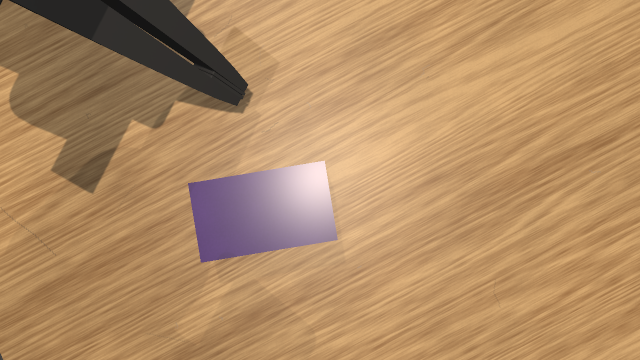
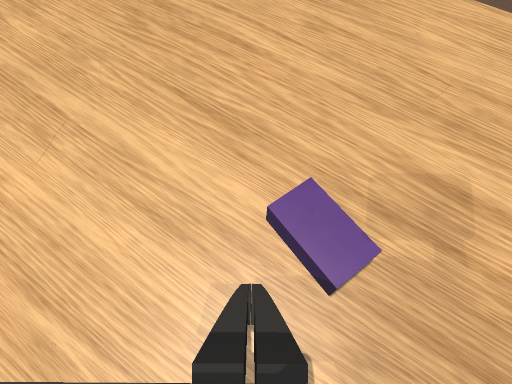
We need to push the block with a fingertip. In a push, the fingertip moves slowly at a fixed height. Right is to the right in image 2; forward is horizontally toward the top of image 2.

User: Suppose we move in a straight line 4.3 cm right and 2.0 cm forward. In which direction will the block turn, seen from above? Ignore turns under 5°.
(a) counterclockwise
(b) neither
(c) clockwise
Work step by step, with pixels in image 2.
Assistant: The push goes from (251, 295) to (329, 259).
In image 2, it goes mostly right.
The center of mass is at (319, 234).
The push's line passes below the center of mass.
Pushing right, below the center of mass, turns it counterclockwise.
Answer: a

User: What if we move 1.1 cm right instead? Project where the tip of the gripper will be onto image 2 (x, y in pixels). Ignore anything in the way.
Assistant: (271, 295)
